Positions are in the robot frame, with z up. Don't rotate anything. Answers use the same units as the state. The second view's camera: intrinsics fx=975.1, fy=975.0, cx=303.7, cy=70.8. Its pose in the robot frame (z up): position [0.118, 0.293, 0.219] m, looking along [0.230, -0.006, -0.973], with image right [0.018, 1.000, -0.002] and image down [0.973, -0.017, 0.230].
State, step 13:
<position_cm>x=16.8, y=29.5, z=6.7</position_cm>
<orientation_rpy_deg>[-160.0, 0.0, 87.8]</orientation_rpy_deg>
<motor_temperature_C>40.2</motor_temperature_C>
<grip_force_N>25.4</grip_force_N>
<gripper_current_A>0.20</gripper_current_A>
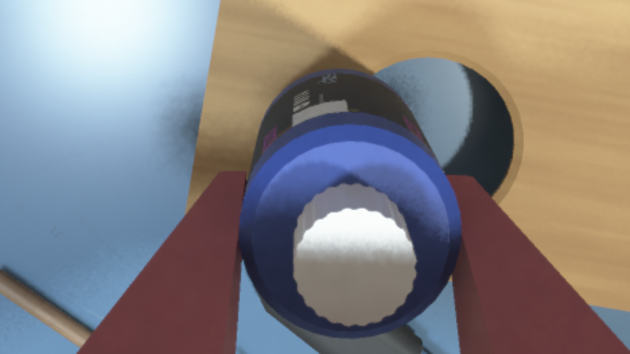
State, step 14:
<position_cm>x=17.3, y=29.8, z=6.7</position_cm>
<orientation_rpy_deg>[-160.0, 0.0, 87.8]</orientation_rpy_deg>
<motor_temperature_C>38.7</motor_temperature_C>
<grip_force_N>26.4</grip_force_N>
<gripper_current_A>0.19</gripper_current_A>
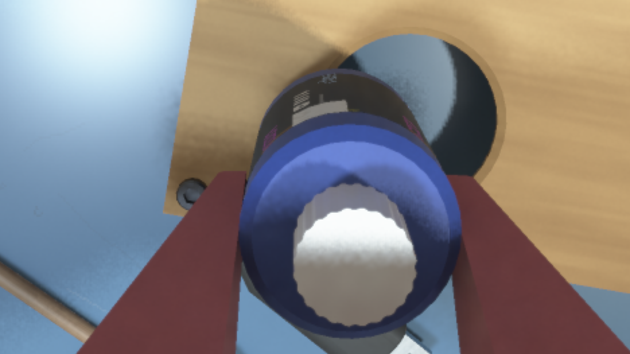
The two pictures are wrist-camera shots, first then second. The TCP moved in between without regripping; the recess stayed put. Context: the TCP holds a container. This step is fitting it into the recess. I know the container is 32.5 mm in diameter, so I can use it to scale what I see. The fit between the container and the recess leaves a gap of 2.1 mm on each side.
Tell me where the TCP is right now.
x=17.3, y=29.8, z=6.7
